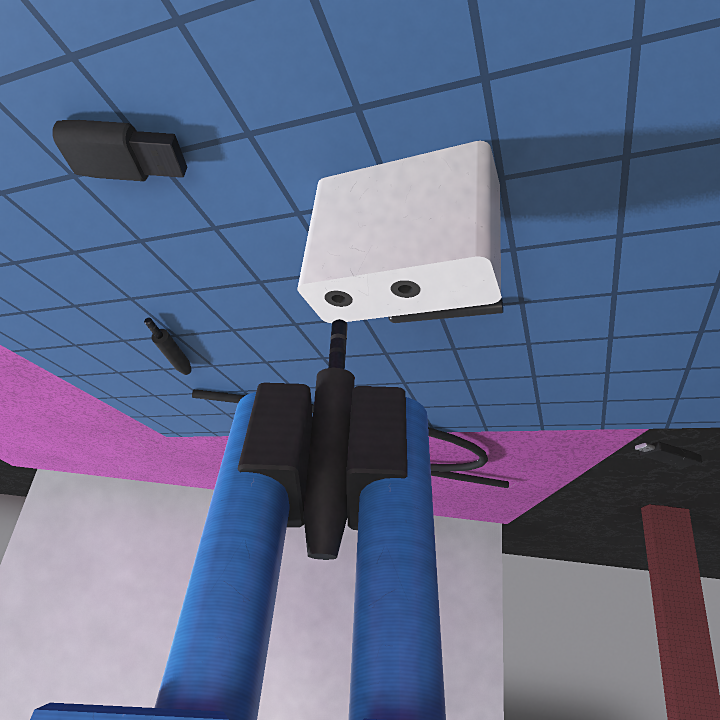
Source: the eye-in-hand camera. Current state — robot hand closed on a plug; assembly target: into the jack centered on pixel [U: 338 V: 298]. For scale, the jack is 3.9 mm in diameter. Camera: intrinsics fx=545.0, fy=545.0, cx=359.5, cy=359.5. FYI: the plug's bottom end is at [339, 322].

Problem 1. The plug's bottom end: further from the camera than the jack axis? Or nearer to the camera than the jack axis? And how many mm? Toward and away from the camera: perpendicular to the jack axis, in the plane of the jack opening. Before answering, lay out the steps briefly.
Leading end at [339, 322], jack at [338, 298]
Gap along the axis ≈ 19.2 mm
Pushed straight in, it lands at [349, 253]
Its miss has a component of 46.2 px nearer to the camera
Scale that way ≈ 2.29 px/mm
Offset = 46.2 / 2.29 = 20.2 mm
Answer: 20.2 mm nearer
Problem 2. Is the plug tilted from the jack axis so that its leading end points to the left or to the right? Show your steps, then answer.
Leading end at [339, 322]
50 mm back along its center line: [322, 556]
If it were straight, that would be at [305, 558]
The difference has a component of 16.2 px to the right
At about 5.62 px/mm, that's 16.2 / 5.62 = 2.9 mm
Its rear end leans asin(2.9 / 50) = 3° that way, so its leading end points to the left
Answer: Left
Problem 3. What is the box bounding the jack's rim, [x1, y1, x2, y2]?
[331, 294, 345, 302]
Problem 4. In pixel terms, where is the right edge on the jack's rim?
[345, 299]
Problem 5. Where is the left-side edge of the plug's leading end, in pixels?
[334, 321]
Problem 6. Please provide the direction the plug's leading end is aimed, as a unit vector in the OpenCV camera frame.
[0.04, -0.86, 0.51]
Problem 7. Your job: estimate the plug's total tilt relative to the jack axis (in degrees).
5
